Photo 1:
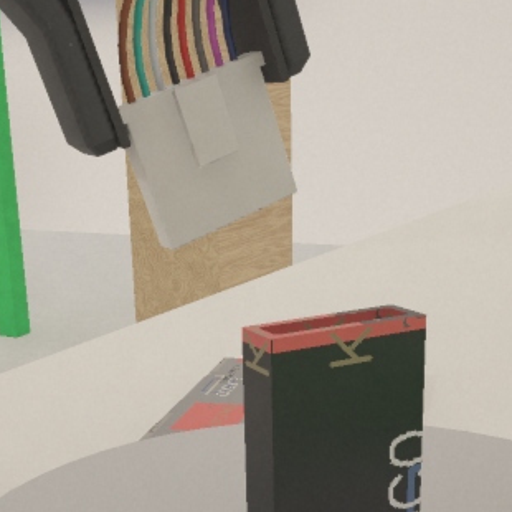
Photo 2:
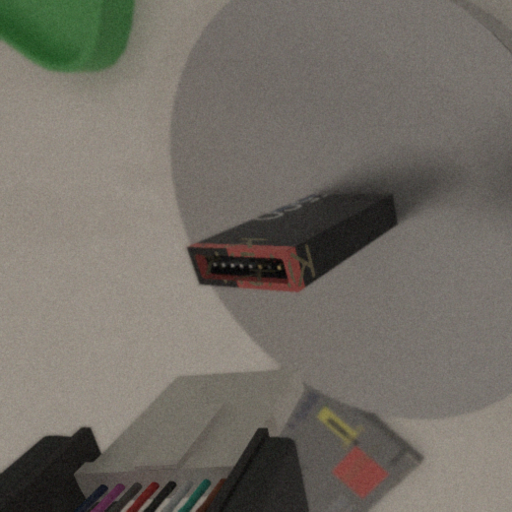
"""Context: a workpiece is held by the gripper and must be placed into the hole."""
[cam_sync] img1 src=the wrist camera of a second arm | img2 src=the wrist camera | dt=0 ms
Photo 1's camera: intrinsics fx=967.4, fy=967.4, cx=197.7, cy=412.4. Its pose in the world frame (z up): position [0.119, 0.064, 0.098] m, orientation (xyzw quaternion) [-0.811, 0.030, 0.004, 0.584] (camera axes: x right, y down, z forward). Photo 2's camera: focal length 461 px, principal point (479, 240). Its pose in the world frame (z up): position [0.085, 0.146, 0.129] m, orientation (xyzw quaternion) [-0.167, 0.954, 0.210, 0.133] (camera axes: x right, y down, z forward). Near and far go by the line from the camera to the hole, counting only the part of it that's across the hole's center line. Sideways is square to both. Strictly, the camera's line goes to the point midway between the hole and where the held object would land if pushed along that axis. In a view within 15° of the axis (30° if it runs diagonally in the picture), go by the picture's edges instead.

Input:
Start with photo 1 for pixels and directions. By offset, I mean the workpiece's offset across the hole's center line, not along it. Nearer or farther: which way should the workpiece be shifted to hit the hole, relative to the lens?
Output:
Nearer

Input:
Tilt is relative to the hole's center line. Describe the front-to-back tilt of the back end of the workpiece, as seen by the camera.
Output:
Leaning toward the camera

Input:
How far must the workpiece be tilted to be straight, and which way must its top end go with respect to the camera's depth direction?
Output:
8 degrees, top end away from the camera

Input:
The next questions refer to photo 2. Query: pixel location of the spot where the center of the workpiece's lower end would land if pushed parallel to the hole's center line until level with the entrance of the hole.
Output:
(294, 340)

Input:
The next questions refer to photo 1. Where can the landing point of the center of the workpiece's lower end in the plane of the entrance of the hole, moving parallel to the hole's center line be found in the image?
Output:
(233, 309)

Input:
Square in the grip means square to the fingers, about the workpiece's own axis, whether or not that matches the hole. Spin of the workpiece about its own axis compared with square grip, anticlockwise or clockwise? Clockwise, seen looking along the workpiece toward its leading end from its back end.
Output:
anticlockwise

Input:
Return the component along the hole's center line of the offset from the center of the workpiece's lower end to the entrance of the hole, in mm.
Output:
14.3

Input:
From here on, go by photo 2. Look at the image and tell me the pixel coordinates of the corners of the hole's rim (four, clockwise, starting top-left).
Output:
(194, 254), (282, 258), (289, 284), (202, 278)

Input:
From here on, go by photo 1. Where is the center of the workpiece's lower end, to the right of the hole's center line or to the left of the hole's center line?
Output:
left

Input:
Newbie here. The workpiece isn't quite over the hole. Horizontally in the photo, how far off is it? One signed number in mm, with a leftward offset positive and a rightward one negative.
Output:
+15.8 mm

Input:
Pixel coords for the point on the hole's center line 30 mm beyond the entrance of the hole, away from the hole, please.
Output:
(335, 112)

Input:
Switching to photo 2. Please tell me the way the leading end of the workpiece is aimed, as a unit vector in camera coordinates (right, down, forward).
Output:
[0.02, -0.37, 0.93]

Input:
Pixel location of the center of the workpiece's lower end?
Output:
(241, 382)

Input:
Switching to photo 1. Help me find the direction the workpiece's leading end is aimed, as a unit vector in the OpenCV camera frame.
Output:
[0.33, 0.86, 0.40]

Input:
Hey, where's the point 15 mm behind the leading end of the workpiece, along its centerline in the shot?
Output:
(199, 126)

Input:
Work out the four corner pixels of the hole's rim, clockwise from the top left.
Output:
(257, 327), (388, 307), (410, 313), (275, 335)

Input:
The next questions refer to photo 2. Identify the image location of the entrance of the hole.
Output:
(240, 268)

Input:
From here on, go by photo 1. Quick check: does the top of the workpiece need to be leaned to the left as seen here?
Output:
No.

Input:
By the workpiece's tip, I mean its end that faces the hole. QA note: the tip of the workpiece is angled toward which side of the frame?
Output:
Right

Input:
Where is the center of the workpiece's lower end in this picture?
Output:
(230, 219)

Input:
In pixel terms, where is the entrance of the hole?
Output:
(334, 320)
